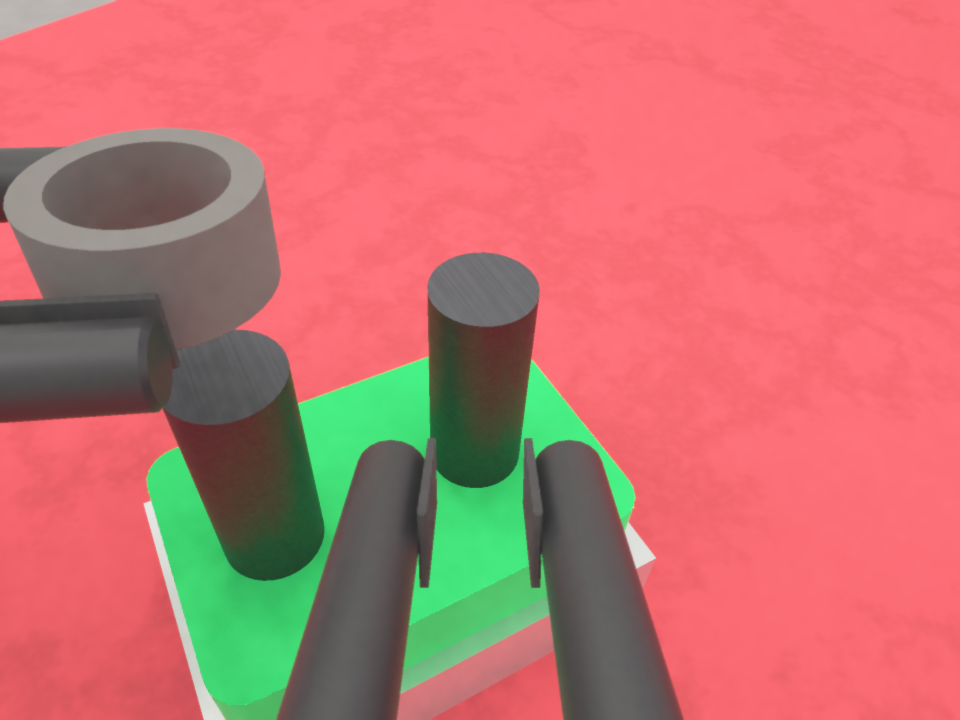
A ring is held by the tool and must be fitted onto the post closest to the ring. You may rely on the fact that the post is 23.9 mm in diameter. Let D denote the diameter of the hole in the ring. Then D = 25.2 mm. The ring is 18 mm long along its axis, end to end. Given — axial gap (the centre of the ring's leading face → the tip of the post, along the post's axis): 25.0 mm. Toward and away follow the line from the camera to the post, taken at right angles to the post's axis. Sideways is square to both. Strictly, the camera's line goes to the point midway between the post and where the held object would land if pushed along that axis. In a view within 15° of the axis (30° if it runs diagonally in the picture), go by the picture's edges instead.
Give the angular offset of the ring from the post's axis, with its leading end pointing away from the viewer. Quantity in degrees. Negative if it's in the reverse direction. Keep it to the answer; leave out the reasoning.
-3.7
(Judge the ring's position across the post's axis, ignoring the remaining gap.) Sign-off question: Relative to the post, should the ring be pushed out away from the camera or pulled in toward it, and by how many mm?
Out away from the camera, 1.9 mm
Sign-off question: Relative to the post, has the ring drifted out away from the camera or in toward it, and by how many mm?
In toward the camera, 1.9 mm
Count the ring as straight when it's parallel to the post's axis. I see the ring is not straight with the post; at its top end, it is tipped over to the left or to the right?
It is tipped to the right.
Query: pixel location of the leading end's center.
[169, 282]
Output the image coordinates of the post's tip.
[223, 374]
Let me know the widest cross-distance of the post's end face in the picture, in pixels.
136 px
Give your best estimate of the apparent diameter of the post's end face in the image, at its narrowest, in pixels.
91 px
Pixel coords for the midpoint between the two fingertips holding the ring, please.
[188, 257]
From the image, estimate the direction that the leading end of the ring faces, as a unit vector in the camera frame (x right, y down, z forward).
[-0.04, 0.74, 0.67]
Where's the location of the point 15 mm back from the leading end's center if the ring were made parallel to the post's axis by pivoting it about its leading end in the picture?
[141, 202]
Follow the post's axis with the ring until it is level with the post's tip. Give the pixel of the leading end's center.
[206, 387]
